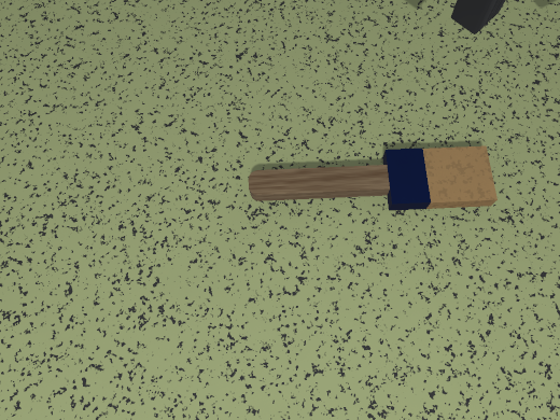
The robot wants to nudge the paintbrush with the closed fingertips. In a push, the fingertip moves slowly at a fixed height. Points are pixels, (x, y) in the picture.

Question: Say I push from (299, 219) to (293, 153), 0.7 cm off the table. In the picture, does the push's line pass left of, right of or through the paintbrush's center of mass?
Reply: Left of it

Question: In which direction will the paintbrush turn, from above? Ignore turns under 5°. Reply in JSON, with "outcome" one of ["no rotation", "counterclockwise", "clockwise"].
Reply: {"outcome": "clockwise"}
